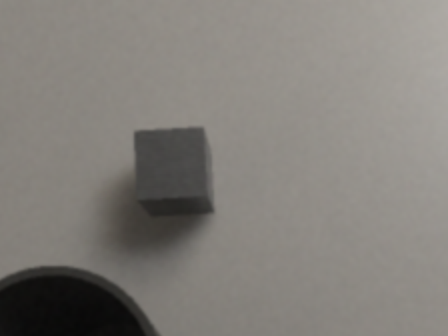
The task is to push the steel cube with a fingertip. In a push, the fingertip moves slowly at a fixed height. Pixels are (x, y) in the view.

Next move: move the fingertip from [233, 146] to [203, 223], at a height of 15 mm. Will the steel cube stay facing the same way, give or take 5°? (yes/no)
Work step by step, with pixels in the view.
In the view, it goes mostly down.
The center of mass is at [176, 174].
The push's line passes right of the center of mass.
Pushing down, right of the center of mass, turns it clockwise.
Answer: no
